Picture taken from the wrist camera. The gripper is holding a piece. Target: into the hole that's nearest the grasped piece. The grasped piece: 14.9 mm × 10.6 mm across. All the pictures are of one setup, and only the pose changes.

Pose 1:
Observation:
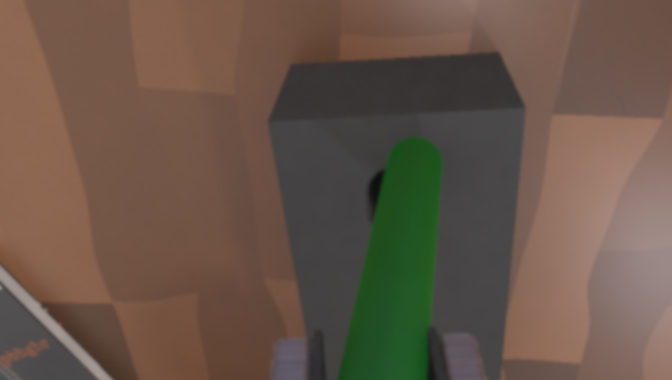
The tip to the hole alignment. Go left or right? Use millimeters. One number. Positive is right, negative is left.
-4
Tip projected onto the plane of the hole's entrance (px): (411, 162)

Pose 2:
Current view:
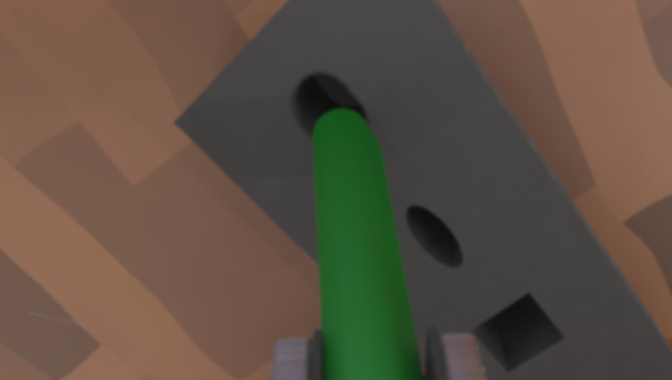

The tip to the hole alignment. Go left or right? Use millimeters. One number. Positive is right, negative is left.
-4
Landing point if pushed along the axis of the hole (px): (348, 139)

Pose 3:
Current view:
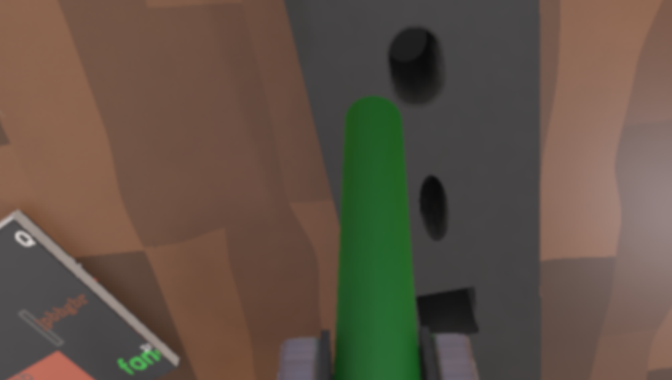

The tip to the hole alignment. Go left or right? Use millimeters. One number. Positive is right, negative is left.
11
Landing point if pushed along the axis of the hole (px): (369, 94)

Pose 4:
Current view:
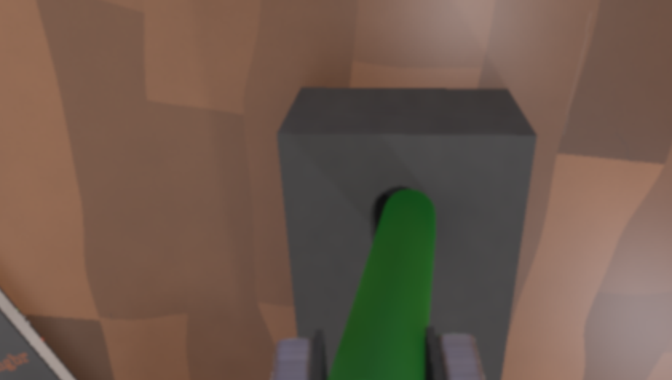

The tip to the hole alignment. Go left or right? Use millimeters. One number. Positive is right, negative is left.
-2
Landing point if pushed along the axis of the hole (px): (409, 221)
